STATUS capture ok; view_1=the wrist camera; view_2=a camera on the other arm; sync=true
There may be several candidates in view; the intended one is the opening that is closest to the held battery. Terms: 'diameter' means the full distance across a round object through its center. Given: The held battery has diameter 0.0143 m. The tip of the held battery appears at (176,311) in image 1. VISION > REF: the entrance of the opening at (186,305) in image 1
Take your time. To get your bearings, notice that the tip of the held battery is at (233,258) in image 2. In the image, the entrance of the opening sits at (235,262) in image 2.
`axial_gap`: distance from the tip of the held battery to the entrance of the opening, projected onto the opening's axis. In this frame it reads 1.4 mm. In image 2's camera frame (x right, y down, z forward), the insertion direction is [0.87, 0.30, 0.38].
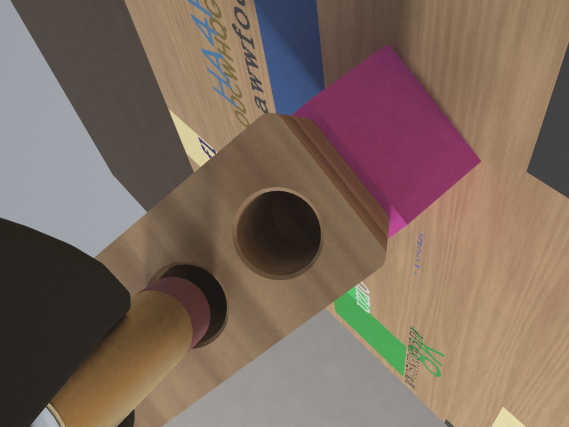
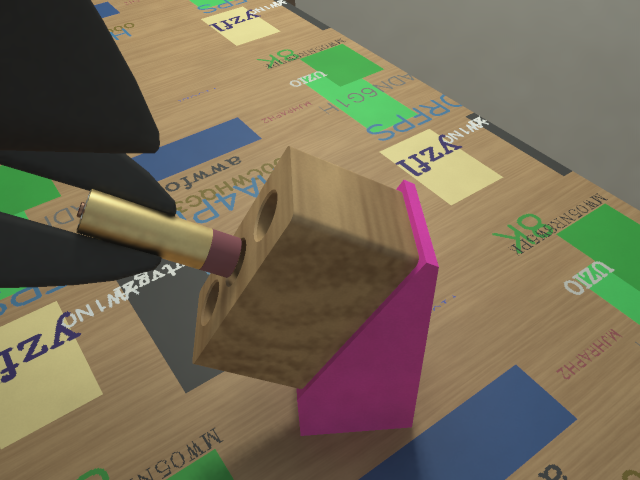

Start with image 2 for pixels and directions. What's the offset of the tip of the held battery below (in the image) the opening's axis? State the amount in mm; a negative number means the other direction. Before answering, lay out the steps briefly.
Tip at (233,258), opening at (235,262)
Gap along the axis ≈ 1.4 mm
Pushed straight in, it lands at (237,259)
Its miss has a component of 3.3 px toward the top of the picture
Scale that way ≈ 2.93 px/mm
Offset = 3.3 / 2.93 = 1.1 mm
=> -1.1

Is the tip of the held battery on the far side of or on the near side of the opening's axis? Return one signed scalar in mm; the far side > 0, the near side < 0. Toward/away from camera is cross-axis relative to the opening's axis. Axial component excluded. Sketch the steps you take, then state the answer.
Image 2: tip at (233,258), opening at (235,262)
Image 1: tip at (176,311), opening at (186,305)
Let g be the gap along the axis, d the offset away from image 2's camera, and s the offset downward in image 2
s ≈ -1.1 mm
In image 2 it looks 1.0 mm out along the axis: 0.96 g + 0.27 d = 1.0
In image 1 it looks 2.3 mm out along the axis: 0.44 g - 0.61 d - 0.66 s = 2.3
Solving: g = 1.5 mm, d = -1.5 mm
=> -1.5

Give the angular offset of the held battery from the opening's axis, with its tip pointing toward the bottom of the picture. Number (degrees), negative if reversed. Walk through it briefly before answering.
Tip at (233,258)
50 mm back along its center line: (83,210)
If it were straight, that would be at (83,210)
The difference has a component of 0.0 px toward the top of the picture
At about 3.26 px/mm, that's 0.0 / 3.26 = 0.0 mm
Its rear end leans asin(0.0 / 50) = 0° that way
=> 0

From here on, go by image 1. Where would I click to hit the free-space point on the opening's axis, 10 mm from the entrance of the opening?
(166,321)

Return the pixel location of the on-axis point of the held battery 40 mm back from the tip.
(62,403)

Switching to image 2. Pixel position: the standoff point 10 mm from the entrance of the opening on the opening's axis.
(208,253)

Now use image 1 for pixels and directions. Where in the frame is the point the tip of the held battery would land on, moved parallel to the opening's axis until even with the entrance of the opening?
(178,309)
